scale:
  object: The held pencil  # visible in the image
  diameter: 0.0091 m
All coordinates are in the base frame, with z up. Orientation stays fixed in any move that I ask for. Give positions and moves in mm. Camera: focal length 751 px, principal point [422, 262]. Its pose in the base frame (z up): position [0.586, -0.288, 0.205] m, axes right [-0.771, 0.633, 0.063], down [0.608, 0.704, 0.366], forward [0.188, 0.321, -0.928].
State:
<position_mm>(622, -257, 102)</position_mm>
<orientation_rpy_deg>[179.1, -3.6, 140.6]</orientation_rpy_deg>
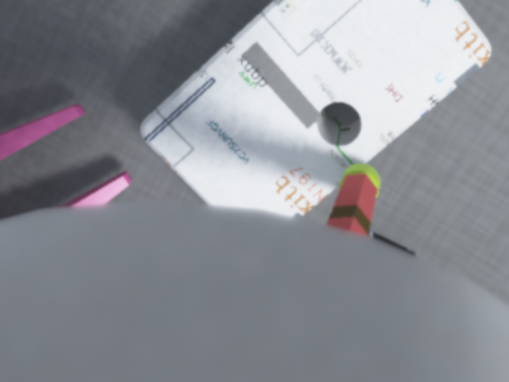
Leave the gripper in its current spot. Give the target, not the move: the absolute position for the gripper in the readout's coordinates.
(622, -257, 102)

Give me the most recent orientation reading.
[179.1, -3.6, 140.6]
